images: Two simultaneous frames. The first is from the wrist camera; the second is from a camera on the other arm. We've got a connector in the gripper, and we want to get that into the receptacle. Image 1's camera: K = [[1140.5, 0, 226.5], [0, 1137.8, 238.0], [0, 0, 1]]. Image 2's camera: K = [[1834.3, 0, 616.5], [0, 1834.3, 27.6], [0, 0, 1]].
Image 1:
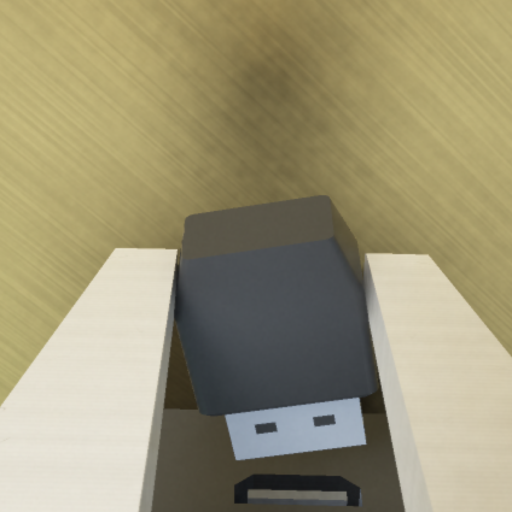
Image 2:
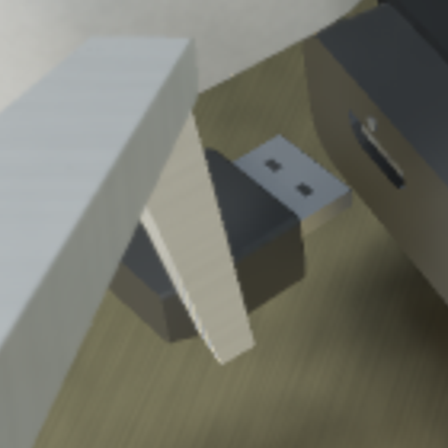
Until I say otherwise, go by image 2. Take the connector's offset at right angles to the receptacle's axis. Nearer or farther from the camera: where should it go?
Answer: farther

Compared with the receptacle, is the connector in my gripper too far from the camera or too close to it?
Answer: It's too close to the camera.

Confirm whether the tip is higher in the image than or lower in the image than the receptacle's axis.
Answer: higher

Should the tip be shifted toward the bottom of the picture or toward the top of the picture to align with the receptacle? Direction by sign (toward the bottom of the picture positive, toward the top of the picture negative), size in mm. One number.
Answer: 0.6

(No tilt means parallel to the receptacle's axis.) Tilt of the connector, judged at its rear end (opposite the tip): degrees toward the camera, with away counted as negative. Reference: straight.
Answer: 8.8°

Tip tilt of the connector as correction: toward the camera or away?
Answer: As correction, the tip should be tilted 8.8° toward the camera.
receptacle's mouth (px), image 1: [297, 489]
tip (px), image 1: [300, 439]
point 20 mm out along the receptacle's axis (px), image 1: [306, 347]
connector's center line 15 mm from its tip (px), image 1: [278, 330]
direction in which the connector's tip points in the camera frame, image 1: [0.18, 0.83, 0.53]
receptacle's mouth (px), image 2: [376, 153]
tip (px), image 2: [317, 173]
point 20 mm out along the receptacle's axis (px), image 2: [232, 216]
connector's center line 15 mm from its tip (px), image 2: [219, 234]
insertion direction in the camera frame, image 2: [0.82, -0.36, 0.44]
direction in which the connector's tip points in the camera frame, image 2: [0.69, -0.44, 0.57]
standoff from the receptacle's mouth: 8.4 mm
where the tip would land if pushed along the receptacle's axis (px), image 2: [376, 148]
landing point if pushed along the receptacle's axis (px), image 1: [296, 496]
